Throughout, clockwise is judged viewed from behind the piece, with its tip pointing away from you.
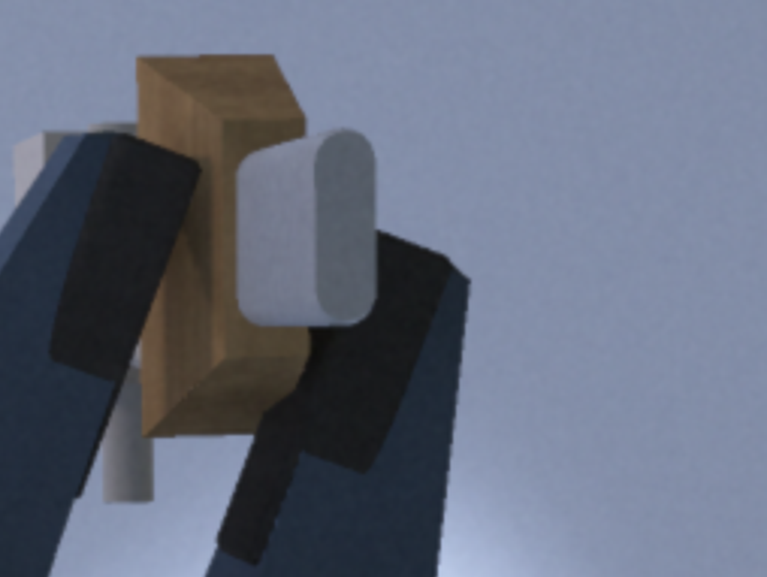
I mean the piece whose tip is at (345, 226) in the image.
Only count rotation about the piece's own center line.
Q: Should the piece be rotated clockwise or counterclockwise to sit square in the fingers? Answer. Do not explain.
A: Counterclockwise
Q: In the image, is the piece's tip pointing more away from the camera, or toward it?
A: Toward
